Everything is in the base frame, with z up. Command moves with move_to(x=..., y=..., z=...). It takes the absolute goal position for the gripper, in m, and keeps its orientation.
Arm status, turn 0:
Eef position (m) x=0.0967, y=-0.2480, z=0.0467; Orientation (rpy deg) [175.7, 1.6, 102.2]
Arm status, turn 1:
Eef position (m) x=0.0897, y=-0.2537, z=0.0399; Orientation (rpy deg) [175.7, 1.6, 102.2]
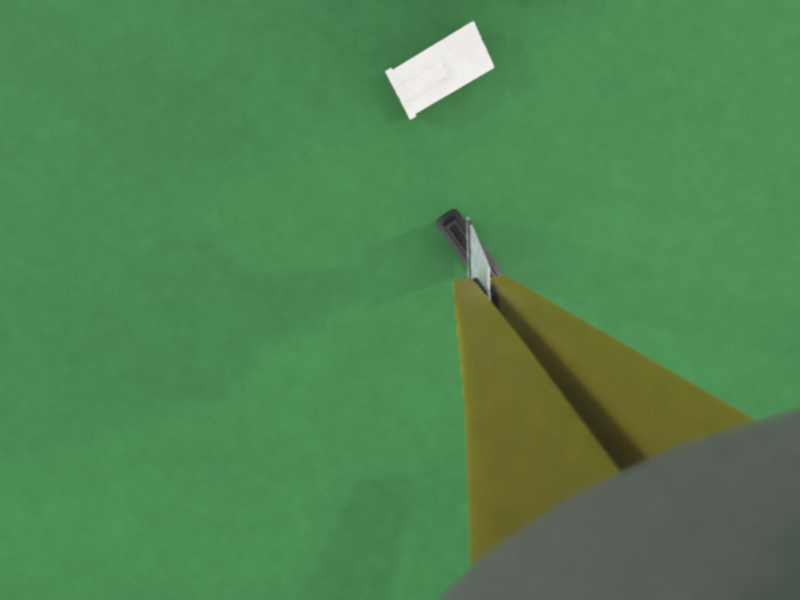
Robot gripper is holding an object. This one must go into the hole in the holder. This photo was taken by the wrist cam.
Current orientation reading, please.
[175.7, 1.6, 102.2]
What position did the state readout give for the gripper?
x=0.0897, y=-0.2537, z=0.0399
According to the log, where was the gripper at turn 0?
x=0.0967, y=-0.2480, z=0.0467
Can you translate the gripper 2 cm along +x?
move_to(x=0.1097, y=-0.2537, z=0.0399)
